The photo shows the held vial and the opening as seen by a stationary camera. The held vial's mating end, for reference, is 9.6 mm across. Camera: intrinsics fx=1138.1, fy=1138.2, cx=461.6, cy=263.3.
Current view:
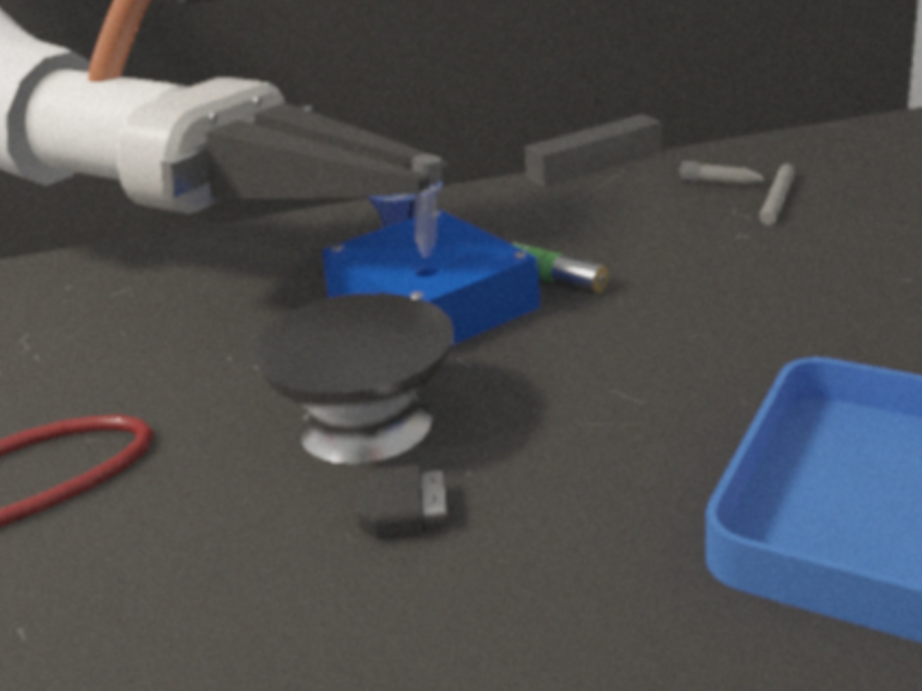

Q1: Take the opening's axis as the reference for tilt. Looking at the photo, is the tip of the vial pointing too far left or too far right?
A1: It's pointing too far left.
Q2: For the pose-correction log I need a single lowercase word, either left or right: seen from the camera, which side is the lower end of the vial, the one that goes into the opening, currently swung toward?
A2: left
